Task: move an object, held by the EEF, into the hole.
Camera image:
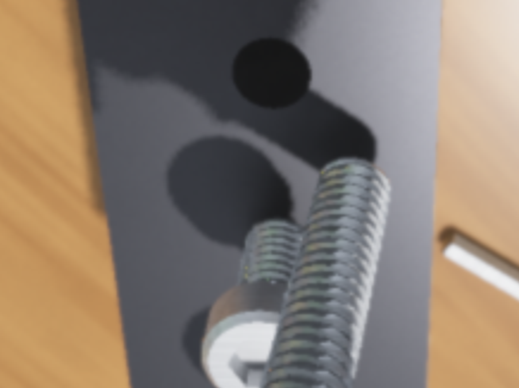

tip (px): (354, 184)
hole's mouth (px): (271, 73)
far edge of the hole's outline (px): (268, 108)
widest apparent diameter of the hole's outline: 80 px
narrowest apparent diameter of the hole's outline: 71 px
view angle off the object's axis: 42.5°
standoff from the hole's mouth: 4.1 mm
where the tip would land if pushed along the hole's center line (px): (356, 164)
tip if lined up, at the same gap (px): (267, 92)

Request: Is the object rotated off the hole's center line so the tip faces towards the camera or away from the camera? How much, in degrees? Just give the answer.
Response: towards, 9.6°

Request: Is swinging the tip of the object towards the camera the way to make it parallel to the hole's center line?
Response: no

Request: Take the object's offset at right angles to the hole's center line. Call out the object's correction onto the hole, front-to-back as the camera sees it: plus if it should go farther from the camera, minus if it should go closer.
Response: -9.7 mm

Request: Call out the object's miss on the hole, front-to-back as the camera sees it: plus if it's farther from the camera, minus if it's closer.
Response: +9.7 mm

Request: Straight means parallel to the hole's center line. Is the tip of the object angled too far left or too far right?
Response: Too far right

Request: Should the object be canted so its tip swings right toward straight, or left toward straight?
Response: Left
